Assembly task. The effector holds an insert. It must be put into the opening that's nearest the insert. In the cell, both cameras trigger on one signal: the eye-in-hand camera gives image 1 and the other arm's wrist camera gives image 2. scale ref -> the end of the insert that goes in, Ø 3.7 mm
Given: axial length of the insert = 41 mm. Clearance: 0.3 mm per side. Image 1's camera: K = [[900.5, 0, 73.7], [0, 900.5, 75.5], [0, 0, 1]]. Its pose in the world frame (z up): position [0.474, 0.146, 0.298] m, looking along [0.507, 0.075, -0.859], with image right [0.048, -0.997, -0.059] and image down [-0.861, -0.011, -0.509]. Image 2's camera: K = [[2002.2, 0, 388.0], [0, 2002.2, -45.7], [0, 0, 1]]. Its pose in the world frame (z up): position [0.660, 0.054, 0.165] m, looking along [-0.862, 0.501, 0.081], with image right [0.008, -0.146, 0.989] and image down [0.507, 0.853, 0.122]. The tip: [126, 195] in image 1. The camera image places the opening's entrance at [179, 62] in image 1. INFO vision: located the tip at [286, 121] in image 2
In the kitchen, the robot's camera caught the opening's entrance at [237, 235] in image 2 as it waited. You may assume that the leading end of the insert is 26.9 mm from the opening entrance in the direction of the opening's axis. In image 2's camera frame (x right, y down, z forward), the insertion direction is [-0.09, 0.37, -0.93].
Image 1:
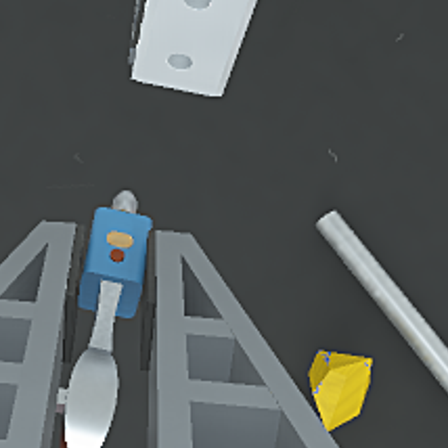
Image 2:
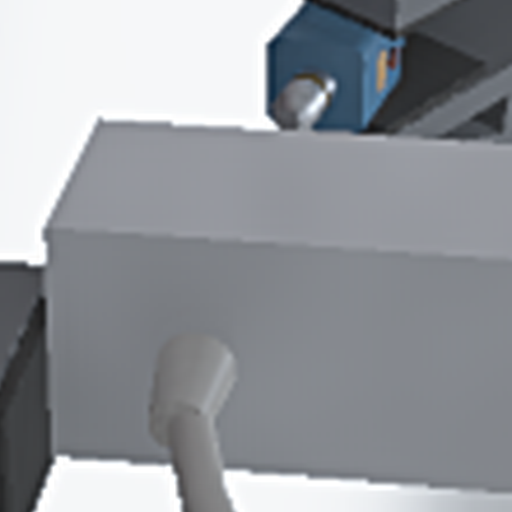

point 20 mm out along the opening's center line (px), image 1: [164, 162]
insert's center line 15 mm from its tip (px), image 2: [343, 49]
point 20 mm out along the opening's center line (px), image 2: [279, 105]
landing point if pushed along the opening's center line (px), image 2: [233, 296]
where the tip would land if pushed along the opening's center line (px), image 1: [151, 57]

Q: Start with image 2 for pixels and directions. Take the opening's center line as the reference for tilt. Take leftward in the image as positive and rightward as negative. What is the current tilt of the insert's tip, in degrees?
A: 11°

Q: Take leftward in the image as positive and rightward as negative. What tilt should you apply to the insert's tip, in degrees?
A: -11°

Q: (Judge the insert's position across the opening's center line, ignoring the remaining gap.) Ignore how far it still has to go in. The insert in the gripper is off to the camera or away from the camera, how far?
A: Away from the camera, 4.7 mm.

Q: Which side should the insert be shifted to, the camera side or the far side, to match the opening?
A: The camera side, 4.7 mm.

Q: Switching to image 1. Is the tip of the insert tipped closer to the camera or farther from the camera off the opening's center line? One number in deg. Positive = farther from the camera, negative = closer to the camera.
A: +12

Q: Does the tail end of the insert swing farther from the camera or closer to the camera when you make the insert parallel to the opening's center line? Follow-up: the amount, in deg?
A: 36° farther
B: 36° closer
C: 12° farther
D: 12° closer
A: C
